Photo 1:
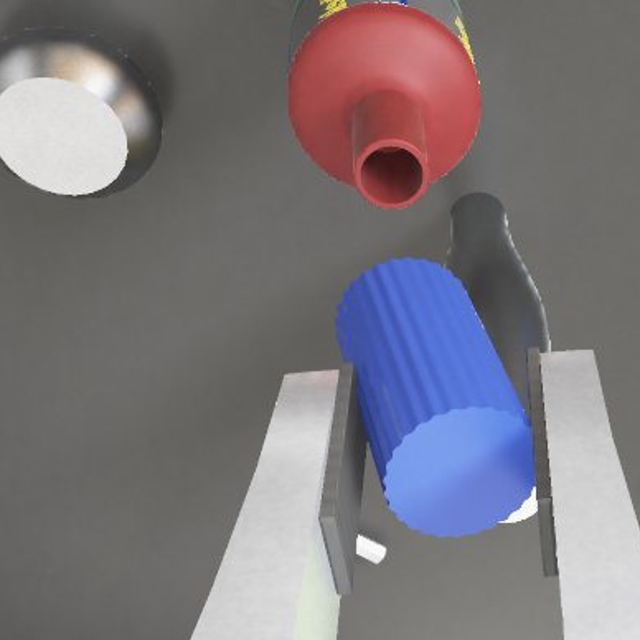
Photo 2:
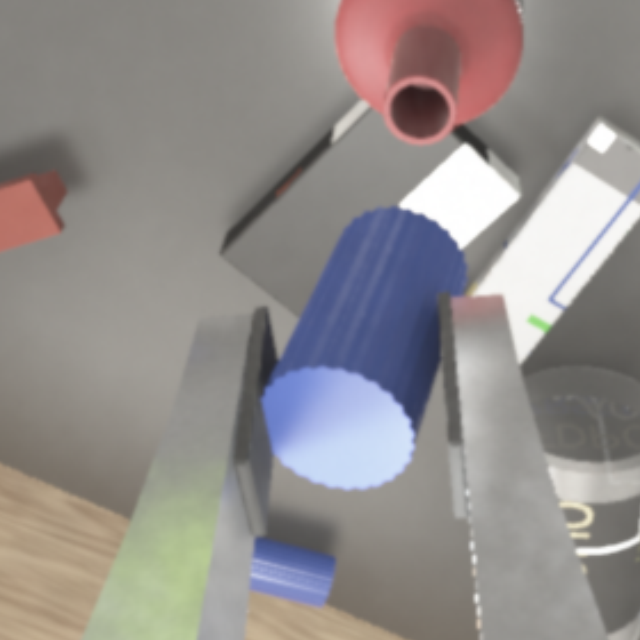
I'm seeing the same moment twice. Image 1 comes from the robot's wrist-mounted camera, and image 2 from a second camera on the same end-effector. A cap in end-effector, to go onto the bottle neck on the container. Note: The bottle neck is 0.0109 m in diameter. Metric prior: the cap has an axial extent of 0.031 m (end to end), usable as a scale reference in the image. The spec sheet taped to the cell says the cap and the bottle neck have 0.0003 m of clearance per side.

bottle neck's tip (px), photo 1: [391, 175]
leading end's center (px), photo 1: [403, 319]
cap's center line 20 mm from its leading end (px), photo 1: [440, 413]
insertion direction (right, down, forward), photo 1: [-0.17, -0.61, 0.78]
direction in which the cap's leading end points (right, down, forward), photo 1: [-0.31, -0.58, 0.75]
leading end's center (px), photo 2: [401, 264]
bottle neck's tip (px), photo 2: [419, 111]
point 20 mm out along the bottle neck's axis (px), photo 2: [411, 177]
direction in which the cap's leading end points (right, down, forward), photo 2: [0.15, -0.62, 0.77]
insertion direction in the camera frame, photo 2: [0.00, -0.62, 0.78]
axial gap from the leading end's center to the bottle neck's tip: 40 mm
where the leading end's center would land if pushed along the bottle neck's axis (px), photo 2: [421, 115]
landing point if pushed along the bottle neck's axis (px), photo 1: [390, 171]

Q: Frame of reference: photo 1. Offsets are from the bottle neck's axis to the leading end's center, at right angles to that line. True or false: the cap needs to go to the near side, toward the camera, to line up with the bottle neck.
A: False

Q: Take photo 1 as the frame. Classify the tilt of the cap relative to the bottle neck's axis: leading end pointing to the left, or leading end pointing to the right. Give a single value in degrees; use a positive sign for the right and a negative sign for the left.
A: -8.6

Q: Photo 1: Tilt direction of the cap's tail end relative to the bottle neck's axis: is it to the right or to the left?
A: right

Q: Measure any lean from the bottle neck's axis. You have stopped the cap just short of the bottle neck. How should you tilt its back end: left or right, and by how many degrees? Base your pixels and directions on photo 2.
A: Right, 8.4°

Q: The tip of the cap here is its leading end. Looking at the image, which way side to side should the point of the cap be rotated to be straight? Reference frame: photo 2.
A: Left
